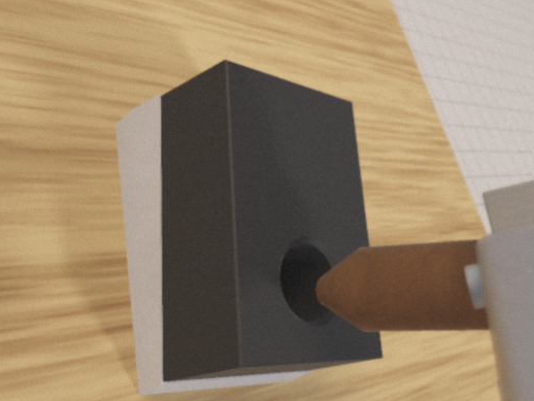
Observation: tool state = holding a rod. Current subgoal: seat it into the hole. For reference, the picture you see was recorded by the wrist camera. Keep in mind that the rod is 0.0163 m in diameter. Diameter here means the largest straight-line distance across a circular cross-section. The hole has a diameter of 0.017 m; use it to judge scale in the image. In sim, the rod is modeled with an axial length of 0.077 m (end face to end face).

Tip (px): (322, 290)
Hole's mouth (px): (312, 280)
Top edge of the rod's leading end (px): (321, 276)
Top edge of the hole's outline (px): (303, 242)
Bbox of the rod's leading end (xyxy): [316, 276, 329, 304]
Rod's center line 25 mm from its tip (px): (436, 285)
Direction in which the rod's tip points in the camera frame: [-0.89, 0.15, 0.43]
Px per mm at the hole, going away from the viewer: 3.2
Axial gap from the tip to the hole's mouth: 7.3 mm
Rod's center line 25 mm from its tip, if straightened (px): (420, 265)
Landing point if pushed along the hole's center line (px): (298, 296)

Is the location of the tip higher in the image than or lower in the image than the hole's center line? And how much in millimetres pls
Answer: Lower, 2.5 mm

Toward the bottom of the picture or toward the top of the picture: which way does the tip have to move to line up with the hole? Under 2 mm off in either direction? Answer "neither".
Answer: Up

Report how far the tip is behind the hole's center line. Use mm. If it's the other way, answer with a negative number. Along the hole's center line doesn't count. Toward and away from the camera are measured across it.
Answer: -5.3

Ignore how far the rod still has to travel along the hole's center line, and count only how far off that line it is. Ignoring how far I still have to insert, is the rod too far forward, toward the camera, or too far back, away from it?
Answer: It's too far forward.

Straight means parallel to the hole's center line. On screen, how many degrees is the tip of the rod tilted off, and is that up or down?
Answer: 10°, up

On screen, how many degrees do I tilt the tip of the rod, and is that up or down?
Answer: 10°, down

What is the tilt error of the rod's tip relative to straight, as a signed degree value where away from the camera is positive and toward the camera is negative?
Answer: -12°

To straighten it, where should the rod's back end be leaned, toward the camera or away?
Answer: It should be leaned toward the camera.
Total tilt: 15 degrees
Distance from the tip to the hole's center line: 5.9 mm
